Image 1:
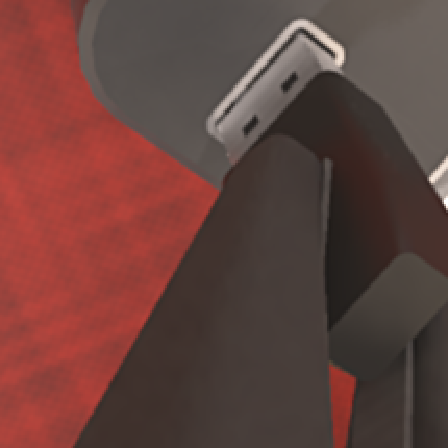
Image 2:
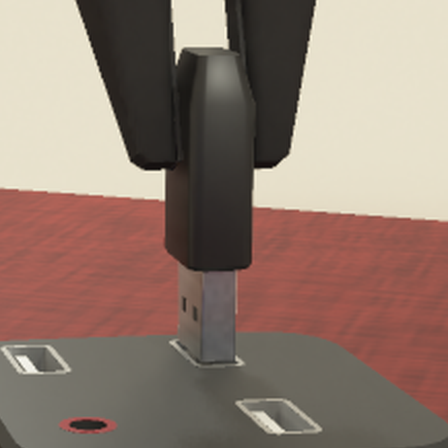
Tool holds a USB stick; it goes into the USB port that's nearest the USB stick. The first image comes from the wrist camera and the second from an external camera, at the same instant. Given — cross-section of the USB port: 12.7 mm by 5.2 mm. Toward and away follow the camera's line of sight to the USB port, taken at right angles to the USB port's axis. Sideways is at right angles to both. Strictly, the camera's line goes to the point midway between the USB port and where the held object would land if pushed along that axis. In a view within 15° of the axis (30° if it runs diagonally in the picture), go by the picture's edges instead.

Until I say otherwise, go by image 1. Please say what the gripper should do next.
It's lined up and straight, so push it straight in.

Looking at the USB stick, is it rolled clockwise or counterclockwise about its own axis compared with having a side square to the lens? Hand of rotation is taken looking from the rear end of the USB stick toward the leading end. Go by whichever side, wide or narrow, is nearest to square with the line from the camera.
counterclockwise
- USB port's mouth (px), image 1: (275, 89)
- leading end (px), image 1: (275, 92)
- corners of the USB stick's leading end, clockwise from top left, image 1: (300, 31), (334, 58), (250, 151), (215, 126)
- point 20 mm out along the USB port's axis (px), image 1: (321, 186)
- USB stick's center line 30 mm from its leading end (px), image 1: (355, 253)
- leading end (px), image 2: (205, 351)
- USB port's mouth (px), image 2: (206, 352)
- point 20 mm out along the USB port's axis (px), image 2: (211, 199)
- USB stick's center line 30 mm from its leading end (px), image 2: (209, 120)
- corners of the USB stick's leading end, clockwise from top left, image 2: (177, 340), (210, 339), (235, 362), (200, 363)
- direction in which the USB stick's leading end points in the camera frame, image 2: [-0.02, 0.99, 0.12]
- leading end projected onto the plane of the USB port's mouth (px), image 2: (205, 352)
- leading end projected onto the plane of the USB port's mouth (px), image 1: (275, 91)
